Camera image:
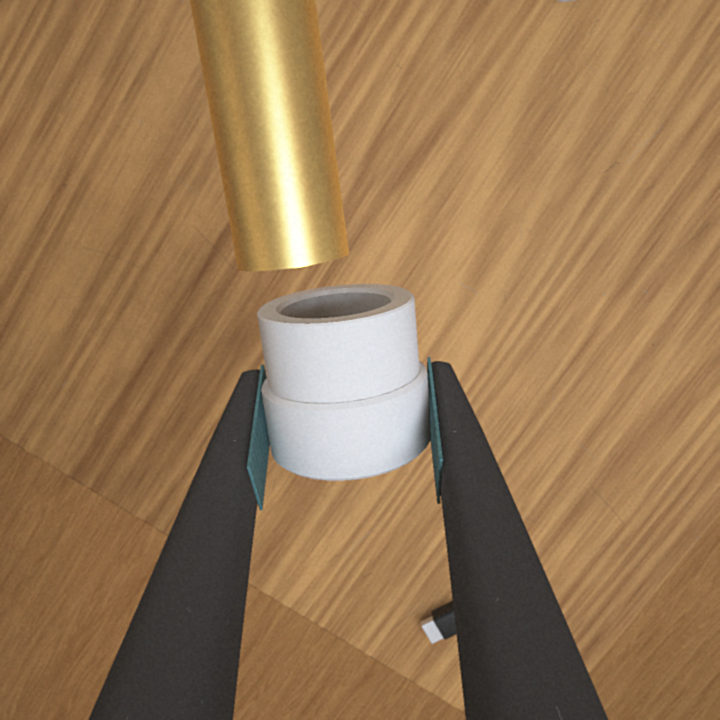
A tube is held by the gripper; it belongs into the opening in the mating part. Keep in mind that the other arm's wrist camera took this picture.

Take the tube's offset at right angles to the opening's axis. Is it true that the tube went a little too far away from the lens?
No
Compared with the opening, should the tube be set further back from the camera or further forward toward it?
Further back
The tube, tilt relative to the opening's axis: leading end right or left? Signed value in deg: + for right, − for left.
1
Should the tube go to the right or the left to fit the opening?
It should go to the right.
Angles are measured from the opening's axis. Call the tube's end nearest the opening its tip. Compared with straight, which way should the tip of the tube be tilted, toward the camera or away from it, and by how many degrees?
Away from the camera, 3°
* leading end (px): [293, 260]
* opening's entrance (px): [335, 301]
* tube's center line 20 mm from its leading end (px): [276, 151]
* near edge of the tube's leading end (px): [292, 267]
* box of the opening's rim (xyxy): [280, 288, 390, 317]
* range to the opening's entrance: 13.1 cm
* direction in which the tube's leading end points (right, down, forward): [0.13, 0.95, 0.27]
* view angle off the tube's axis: 84°
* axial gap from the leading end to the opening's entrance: 9.7 mm
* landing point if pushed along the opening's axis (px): [300, 309]
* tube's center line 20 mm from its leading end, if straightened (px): [279, 151]
